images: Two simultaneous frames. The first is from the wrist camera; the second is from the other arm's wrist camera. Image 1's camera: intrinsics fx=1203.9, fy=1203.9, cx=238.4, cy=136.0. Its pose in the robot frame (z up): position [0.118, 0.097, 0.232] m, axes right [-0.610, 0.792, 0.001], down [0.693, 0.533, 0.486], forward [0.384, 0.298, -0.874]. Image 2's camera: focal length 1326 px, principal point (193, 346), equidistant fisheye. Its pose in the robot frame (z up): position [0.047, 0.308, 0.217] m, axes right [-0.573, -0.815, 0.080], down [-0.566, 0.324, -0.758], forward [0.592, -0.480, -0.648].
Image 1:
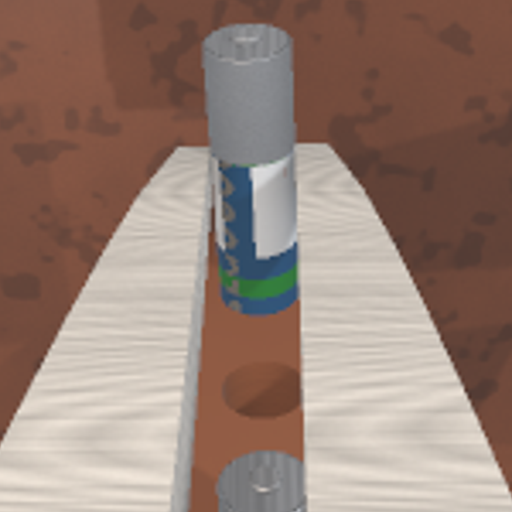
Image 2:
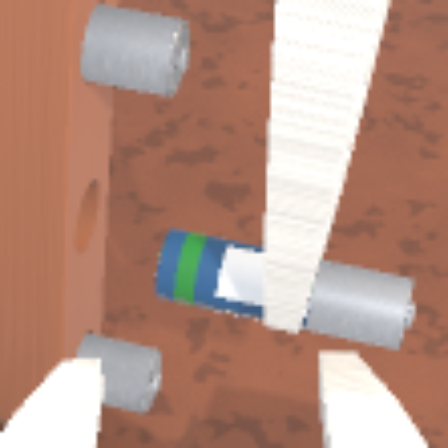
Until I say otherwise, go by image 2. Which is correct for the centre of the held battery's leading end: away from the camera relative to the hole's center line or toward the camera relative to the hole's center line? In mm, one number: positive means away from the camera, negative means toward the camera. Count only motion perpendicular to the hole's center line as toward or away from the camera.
4
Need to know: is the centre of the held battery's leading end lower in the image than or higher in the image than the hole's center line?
lower
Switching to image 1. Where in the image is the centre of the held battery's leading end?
(260, 292)
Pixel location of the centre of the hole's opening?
(264, 389)
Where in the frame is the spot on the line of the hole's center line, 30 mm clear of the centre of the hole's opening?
(258, 252)
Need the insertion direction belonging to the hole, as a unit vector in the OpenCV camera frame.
[0.04, 0.87, 0.49]
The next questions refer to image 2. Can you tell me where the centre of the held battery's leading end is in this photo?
(163, 262)
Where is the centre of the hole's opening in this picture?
(87, 217)
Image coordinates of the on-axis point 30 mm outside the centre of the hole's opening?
(231, 249)
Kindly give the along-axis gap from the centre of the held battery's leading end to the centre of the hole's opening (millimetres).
17 mm
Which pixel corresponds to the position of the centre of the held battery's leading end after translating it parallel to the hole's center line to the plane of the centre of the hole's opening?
(86, 245)
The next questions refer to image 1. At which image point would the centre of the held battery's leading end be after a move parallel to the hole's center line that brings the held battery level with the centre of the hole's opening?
(263, 364)
